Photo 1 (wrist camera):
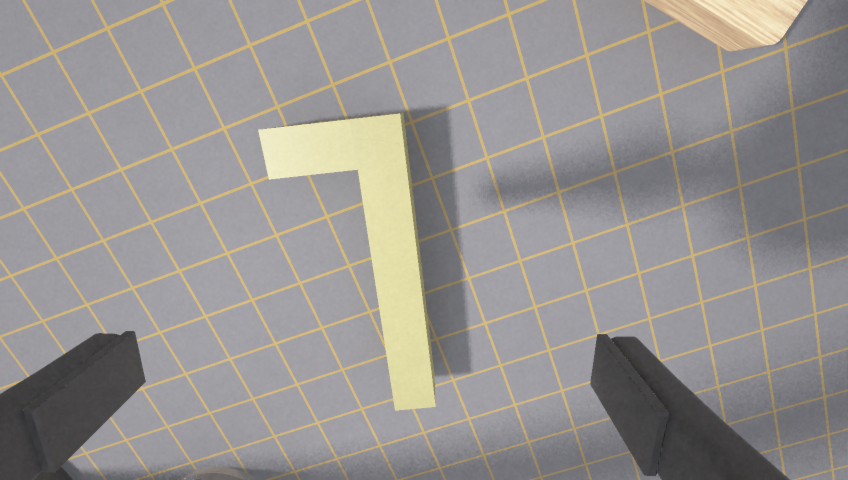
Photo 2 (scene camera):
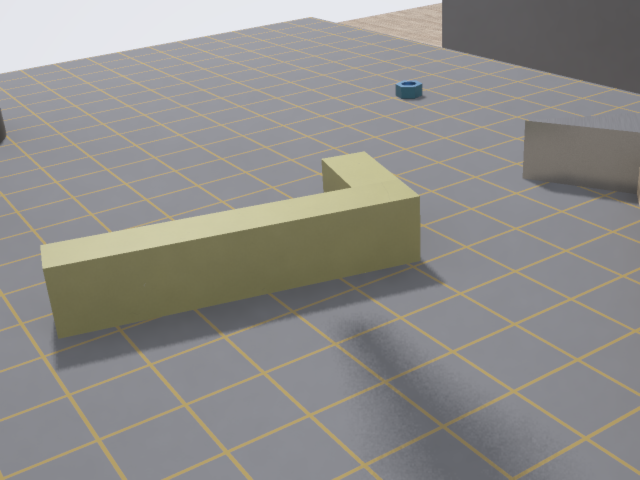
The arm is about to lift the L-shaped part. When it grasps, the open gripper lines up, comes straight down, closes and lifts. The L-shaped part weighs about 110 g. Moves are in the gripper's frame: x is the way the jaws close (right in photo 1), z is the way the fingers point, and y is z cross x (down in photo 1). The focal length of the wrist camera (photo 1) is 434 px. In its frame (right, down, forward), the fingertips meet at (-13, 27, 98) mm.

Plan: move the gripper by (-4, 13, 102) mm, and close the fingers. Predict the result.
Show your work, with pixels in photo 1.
Open fingertips: (276, 256) and (498, 258)
Their height above the table: 33 mm
Way in: clear.
Between the pads: nothing. They close 3 mm short of it.
Answer: The fingers miss it, and close on air.

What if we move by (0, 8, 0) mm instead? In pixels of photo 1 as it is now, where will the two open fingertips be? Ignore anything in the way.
(147, 388) and (588, 391)

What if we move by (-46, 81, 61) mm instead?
(159, 444) and (404, 446)

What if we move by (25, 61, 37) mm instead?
(310, 450) and (602, 451)
